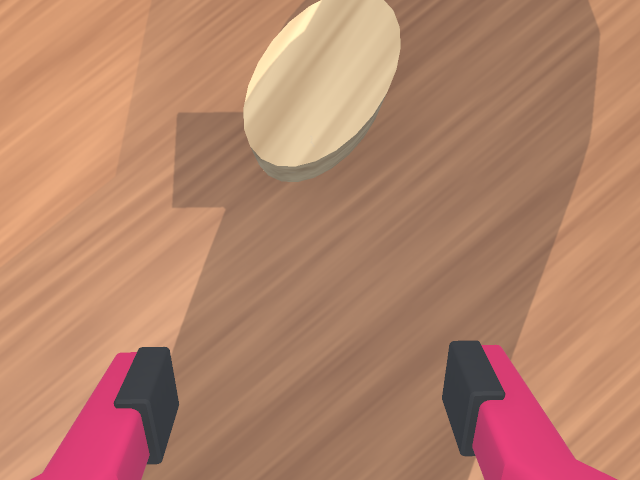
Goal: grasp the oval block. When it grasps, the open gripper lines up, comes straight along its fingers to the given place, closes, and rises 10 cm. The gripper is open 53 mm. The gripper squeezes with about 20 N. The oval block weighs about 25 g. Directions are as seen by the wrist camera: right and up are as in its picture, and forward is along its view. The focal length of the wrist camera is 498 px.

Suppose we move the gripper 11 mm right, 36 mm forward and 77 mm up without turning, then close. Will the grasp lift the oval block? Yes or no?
No
